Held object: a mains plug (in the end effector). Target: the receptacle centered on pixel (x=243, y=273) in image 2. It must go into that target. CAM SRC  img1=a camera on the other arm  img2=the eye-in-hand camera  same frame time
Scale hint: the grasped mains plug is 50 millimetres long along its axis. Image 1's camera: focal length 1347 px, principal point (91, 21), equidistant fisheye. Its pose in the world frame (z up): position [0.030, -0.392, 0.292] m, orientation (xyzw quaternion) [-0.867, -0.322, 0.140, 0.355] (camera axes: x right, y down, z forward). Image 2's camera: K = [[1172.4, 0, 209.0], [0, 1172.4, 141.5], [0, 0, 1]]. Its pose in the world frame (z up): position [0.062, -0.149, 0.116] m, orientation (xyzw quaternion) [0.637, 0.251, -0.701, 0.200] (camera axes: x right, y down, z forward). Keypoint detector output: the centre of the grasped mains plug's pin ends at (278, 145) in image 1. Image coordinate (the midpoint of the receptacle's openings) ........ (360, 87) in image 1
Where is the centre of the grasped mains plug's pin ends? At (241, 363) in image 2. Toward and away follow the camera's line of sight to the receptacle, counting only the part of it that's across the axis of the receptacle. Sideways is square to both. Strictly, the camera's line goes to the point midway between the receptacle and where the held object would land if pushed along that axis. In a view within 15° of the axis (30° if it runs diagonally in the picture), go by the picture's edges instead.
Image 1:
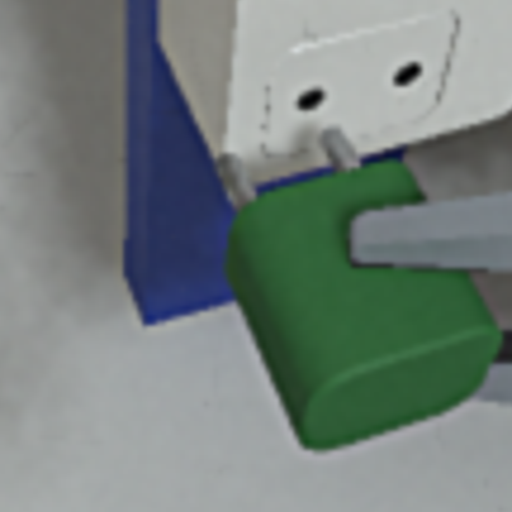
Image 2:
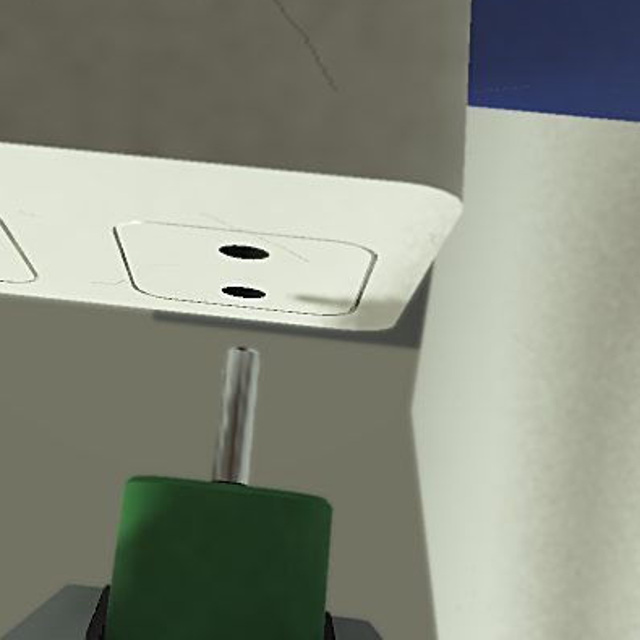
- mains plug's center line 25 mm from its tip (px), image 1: (337, 262)
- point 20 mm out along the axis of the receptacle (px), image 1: (409, 172)
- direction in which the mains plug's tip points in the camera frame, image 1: [-0.29, -0.68, 0.68]
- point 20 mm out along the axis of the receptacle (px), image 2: (225, 446)
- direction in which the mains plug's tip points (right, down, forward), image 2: [0.11, -0.93, 0.35]
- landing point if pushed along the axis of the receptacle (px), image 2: (247, 308)
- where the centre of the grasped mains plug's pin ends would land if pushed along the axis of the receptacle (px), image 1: (262, 114)
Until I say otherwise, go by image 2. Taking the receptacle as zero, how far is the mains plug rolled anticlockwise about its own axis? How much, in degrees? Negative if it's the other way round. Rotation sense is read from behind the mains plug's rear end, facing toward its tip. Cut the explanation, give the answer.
-1
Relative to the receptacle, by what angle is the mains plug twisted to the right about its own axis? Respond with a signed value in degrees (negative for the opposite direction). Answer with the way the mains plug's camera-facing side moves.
1
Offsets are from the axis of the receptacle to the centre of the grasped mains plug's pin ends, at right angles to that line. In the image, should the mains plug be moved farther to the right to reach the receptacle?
No
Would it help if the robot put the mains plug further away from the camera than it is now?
No
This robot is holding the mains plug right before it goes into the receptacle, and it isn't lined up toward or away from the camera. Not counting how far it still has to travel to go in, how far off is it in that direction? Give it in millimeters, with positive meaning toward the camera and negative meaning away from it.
-18.5 mm
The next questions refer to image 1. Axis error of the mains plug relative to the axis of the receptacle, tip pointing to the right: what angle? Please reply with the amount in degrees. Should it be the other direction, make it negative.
0
